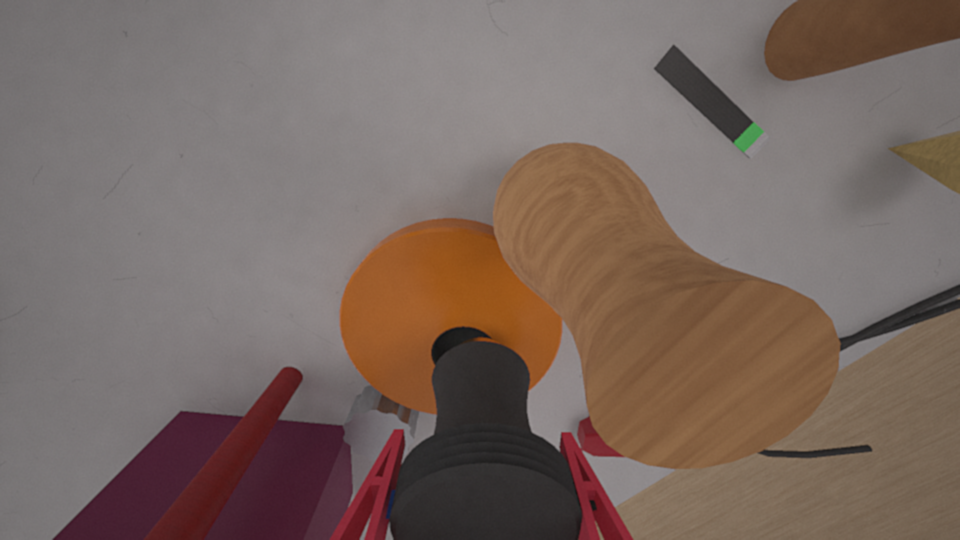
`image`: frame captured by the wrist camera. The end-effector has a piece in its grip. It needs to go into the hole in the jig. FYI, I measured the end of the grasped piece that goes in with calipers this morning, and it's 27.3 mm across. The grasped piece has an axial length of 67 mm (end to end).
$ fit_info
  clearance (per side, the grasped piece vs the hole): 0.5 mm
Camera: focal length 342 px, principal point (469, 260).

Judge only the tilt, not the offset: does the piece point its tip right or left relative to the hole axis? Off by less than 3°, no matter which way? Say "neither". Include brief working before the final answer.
Tip at (480, 361)
50 mm back along its center line: (483, 471)
If it were straight, that would be at (481, 470)
The difference has a component of 2.3 px right
At about 3.27 px/mm, that's 2.3 / 3.27 = 0.7 mm
Its back end leans asin(0.7 / 50) = 1° that way, so its tip points left
So: neither
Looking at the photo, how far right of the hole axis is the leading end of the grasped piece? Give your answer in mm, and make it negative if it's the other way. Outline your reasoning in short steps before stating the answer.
Tip at (480, 361), hole at (464, 354)
Gap along the axis ≈ 4.6 mm
Pushed straight in, it lands at (480, 355)
Its miss has a component of 15.9 px right
Scale that way ≈ 2.21 px/mm
Offset = 15.9 / 2.21 = 7.2 mm
So: 7.2
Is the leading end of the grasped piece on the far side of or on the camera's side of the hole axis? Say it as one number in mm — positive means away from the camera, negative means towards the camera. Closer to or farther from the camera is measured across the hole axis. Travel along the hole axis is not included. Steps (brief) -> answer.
Tip at (480, 361), hole at (464, 354)
Gap along the axis ≈ 4.6 mm
Pushed straight in, it lands at (480, 355)
Its miss has a component of 0.4 px away from the camera
Scale that way ≈ 1.79 px/mm
Offset = 0.4 / 1.79 = 0.2 mm
So: 0.2
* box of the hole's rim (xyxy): [433, 328, 495, 378]
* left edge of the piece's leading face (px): (450, 361)
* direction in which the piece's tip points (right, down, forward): [0.01, -0.40, 0.92]
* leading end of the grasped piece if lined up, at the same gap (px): (463, 361)
